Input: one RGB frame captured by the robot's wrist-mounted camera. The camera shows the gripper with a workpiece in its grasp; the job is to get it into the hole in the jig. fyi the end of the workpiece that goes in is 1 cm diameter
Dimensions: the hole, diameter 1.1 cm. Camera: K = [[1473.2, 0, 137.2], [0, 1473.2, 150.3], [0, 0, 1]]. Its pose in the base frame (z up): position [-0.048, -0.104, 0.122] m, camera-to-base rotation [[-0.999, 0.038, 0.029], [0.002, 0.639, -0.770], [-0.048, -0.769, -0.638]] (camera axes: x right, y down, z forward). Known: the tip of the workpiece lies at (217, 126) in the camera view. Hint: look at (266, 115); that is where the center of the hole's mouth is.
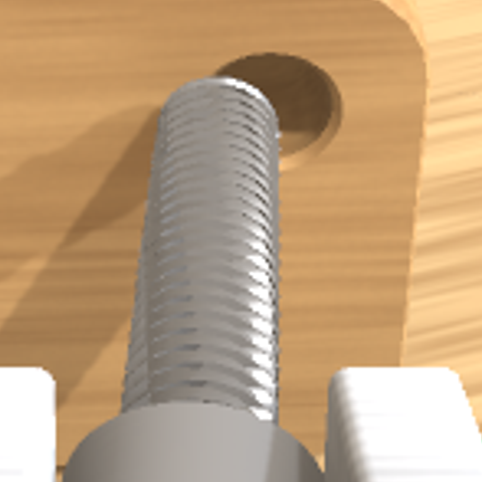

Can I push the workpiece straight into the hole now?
Not yet. Tilt the workpiece's rear end 4° right and 7° away from the camera, pivoting on its tip. Shift the workpiece 4.0 mm right and 0.8 mm away from the camera. Then push it straight in.
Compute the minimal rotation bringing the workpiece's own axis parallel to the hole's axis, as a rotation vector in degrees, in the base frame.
[-6, 0, 4]
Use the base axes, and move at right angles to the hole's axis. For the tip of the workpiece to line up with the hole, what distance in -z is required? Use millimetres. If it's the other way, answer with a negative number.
0.5
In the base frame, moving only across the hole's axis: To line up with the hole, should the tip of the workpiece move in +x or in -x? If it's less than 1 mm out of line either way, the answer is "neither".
-x
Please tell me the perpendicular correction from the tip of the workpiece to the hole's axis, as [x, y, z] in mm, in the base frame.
[-4.0, 0.0, -0.5]
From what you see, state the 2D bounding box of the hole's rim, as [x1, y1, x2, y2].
[199, 61, 333, 165]
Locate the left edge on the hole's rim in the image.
(199, 121)
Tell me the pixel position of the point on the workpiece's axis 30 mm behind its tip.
(201, 379)
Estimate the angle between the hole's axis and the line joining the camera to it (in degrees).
39°
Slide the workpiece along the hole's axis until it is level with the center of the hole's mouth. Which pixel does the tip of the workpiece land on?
(216, 111)
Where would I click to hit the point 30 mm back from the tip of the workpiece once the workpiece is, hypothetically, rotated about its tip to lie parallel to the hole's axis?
(238, 415)
